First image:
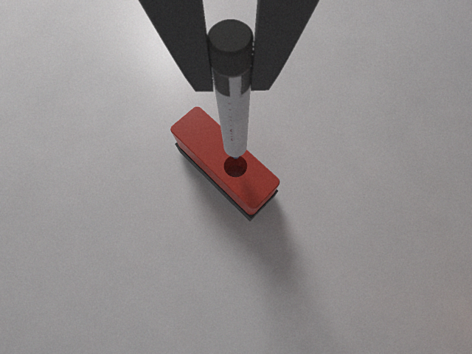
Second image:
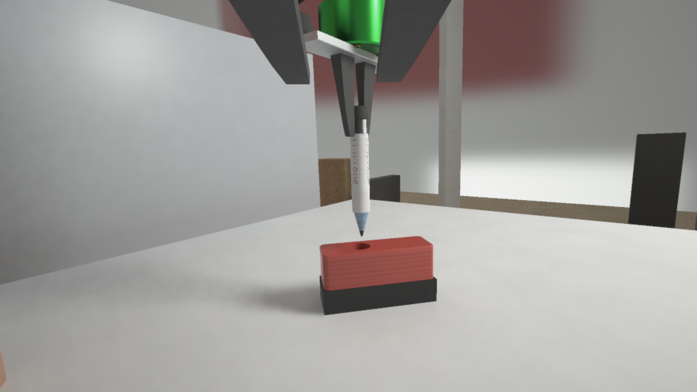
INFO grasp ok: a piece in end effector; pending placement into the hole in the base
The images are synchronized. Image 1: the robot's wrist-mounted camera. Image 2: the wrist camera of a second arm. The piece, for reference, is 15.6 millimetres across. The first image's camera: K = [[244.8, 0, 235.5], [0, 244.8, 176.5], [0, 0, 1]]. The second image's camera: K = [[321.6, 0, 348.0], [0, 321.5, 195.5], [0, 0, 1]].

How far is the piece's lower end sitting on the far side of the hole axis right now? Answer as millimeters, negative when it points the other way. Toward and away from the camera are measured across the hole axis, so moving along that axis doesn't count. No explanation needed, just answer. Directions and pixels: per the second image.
-1.7

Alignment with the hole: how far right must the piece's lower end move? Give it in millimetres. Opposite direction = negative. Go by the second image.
-2.0

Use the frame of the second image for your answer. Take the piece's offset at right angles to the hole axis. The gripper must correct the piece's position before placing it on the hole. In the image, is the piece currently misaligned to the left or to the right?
To the right

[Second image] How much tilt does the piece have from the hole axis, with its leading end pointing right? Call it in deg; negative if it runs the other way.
0

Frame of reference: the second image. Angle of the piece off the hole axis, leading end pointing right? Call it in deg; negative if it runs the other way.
0
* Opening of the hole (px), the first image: (235, 166)
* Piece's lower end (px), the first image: (235, 158)
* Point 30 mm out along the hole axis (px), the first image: (235, 151)
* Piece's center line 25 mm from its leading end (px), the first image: (235, 144)
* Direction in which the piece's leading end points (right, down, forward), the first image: [0.02, 0.29, 0.96]
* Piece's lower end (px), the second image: (361, 236)
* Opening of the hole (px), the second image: (359, 246)
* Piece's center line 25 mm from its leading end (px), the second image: (361, 208)
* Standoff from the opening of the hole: 9.8 mm
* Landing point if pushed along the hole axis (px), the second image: (362, 246)
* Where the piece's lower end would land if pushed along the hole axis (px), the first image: (235, 162)

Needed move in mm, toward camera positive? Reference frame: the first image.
2.6 mm

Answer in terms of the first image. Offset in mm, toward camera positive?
-2.6 mm

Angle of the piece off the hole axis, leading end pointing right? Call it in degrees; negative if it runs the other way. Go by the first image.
1
